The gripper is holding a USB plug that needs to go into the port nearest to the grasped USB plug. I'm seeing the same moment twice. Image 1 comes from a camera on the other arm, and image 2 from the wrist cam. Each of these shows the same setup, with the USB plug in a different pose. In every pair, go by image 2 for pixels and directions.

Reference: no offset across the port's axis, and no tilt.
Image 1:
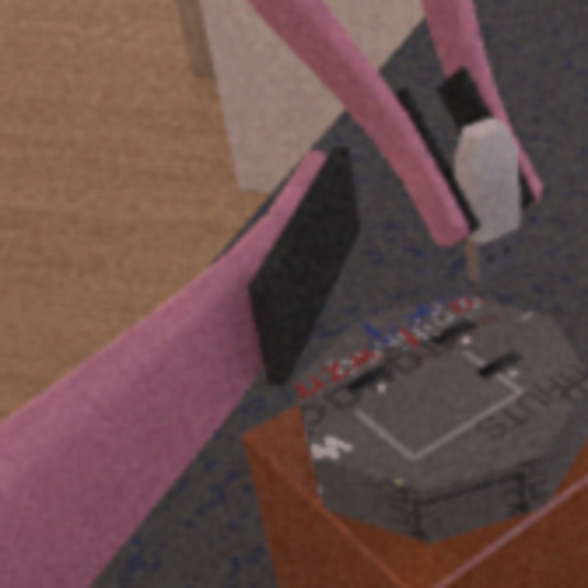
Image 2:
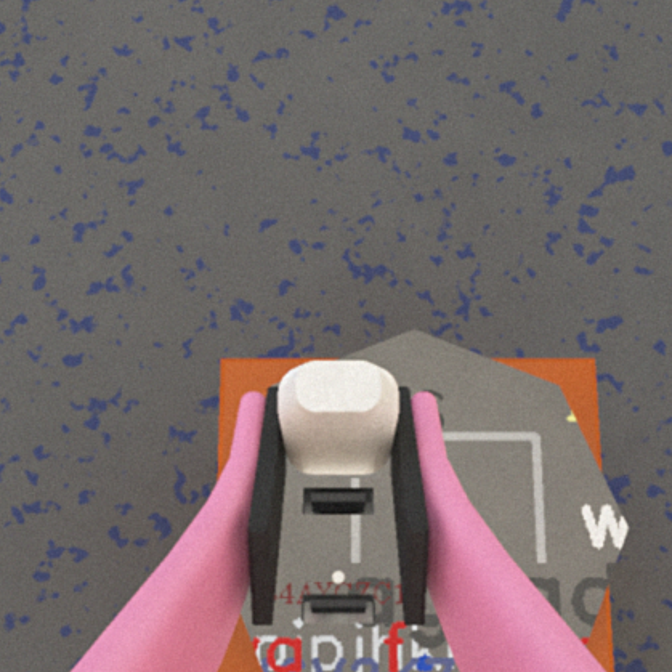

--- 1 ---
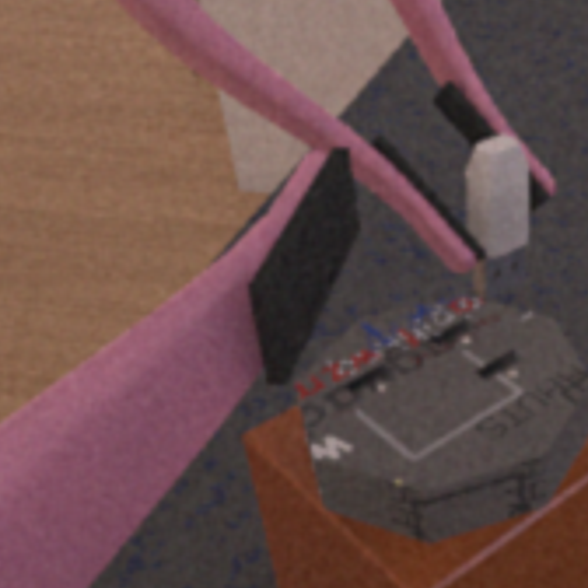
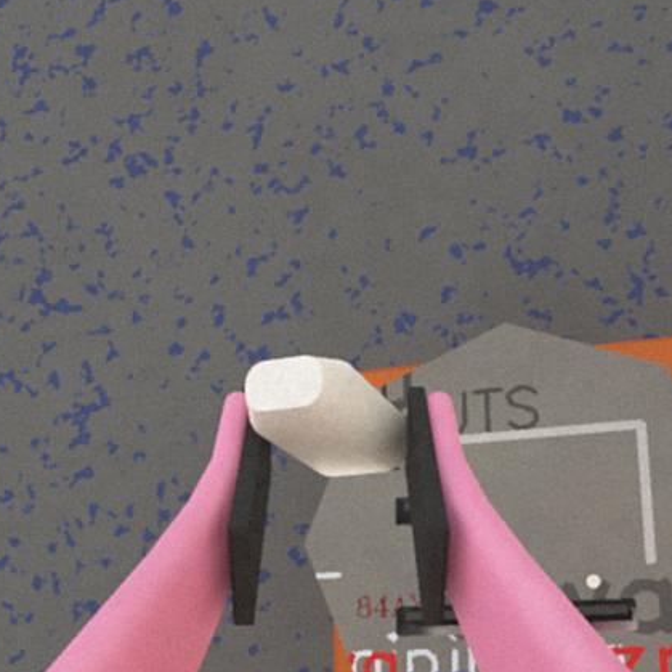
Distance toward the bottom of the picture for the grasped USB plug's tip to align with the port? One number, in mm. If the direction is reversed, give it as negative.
1.8
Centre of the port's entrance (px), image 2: [430, 509]
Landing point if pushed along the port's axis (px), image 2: [429, 499]
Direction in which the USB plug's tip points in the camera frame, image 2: [0.36, 0.25, 0.90]

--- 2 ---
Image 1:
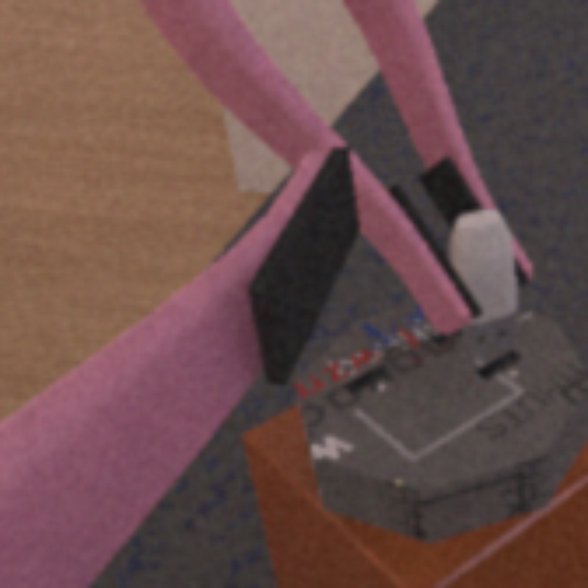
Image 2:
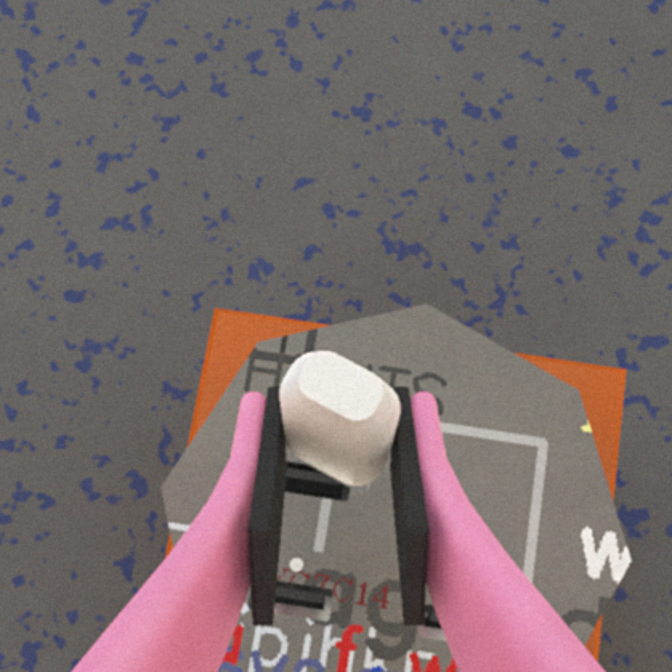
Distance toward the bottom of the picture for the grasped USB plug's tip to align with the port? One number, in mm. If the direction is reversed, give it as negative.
0.8
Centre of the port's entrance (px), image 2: [310, 480]
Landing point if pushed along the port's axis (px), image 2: [336, 475]
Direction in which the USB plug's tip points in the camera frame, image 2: [-0.01, 0.24, 0.97]
